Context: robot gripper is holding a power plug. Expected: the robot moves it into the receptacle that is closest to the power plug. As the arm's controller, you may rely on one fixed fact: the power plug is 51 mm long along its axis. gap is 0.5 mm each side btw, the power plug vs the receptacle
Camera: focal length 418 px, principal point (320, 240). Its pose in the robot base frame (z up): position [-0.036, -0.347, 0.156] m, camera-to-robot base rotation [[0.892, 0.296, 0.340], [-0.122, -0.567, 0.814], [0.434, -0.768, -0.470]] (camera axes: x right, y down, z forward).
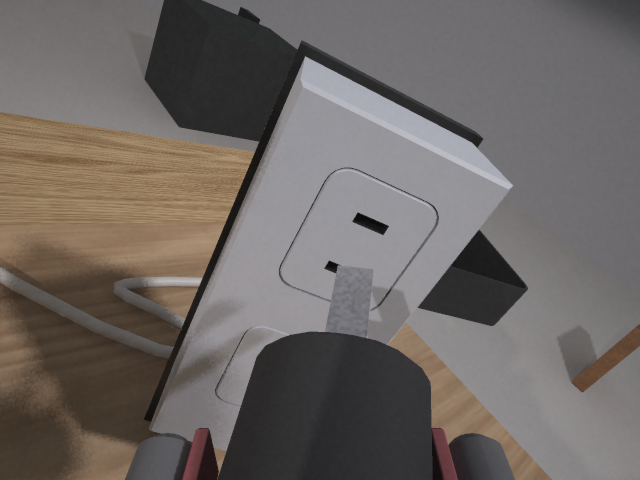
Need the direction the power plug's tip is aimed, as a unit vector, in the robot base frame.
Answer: [0.20, 0.95, 0.25]
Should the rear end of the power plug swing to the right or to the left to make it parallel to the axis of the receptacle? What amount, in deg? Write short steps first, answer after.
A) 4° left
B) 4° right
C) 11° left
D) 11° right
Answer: Tip at (354, 291)
30 mm back along its center line: (329, 460)
If it were straight, that would be at (371, 441)
The difference has a component of 45.2 px to the left
At about 7.62 px/mm, that's 45.2 / 7.62 = 5.9 mm
Its rear end leans asin(5.9 / 30) = 11° that way, so its tip points to the right
So: D
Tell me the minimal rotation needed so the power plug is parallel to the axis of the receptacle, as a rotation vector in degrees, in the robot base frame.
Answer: [-15, 2, 4]
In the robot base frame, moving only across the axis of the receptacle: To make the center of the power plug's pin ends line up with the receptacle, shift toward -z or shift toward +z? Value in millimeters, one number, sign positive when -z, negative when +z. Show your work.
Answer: Move to the right ≈ 1.3 mm, along [0.82, -0.11, 0.56]
Move further from the camera ≈ -2.5 mm, along [0.55, -0.08, -0.83]
z: 1.3 × 0.56 + -2.5 × -0.83 = 2.8 mm
So: -2.8
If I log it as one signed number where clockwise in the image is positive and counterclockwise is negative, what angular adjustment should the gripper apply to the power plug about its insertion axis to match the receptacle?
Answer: 26°
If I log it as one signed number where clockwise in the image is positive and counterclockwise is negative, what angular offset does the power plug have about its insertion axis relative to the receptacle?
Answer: -26°
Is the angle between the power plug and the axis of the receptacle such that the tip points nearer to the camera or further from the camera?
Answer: Nearer
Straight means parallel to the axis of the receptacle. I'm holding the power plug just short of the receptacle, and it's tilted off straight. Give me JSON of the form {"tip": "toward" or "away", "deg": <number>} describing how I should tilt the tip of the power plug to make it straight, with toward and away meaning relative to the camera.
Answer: {"tip": "away", "deg": 10}
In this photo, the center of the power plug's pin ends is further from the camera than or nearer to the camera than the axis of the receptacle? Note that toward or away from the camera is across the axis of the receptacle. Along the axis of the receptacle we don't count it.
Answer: Further
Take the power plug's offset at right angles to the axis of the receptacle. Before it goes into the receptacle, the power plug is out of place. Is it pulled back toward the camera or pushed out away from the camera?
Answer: Pushed out
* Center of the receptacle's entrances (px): (355, 248)
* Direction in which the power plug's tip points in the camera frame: [0.17, -0.67, 0.72]
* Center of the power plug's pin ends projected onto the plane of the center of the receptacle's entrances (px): (350, 258)
